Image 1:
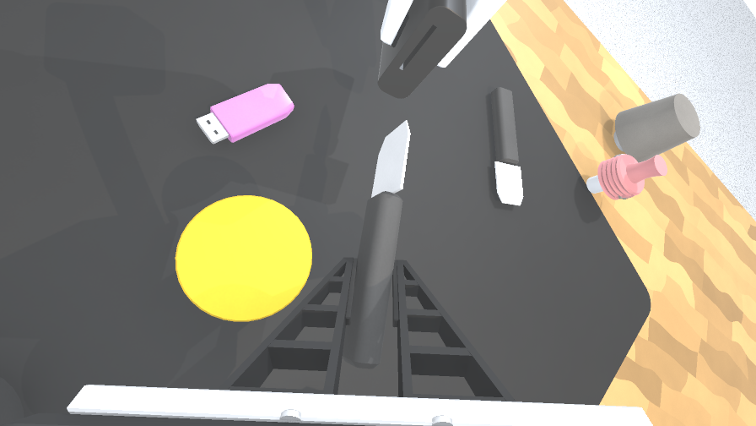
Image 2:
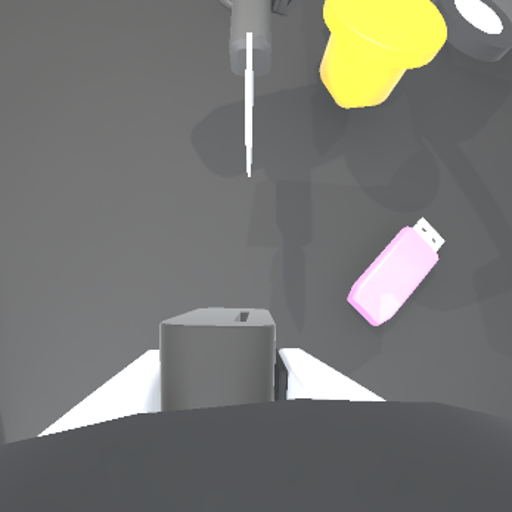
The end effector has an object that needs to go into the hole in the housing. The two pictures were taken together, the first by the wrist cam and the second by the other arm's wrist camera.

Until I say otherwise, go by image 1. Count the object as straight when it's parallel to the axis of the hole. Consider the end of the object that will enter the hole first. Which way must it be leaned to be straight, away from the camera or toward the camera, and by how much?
Away from the camera, 7°
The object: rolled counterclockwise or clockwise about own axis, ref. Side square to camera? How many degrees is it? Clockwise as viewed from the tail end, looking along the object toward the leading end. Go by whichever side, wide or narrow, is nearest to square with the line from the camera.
clockwise, 26 deg
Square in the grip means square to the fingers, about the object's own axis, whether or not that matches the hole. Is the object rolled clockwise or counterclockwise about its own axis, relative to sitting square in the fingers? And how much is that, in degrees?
clockwise, 27 deg
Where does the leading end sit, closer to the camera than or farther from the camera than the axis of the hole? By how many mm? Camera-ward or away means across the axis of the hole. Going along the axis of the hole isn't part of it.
farther, 11.8 mm
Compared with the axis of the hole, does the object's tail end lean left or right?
left
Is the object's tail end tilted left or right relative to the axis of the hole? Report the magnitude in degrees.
left, 3 deg
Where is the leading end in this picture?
(395, 129)
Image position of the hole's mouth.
(416, 49)
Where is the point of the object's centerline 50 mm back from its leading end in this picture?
(379, 235)
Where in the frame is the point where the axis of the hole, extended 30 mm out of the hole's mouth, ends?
(413, 98)
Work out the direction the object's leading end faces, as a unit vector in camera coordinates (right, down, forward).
[0.15, -0.95, 0.28]
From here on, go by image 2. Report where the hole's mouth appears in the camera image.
(242, 315)
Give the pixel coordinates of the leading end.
(248, 162)
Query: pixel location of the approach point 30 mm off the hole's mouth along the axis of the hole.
(246, 174)
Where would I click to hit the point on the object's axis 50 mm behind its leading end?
(251, 24)
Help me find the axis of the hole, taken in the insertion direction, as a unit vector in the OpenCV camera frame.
[-0.02, 0.99, 0.14]
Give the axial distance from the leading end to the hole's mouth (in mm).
37.4 mm
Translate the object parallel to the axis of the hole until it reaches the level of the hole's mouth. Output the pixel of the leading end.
(244, 312)
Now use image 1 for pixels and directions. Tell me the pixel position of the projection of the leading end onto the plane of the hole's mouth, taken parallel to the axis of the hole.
(401, 69)
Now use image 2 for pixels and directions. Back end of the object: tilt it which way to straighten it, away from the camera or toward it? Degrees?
Toward the camera, 8°
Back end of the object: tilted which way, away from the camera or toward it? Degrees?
Away from the camera, 8°
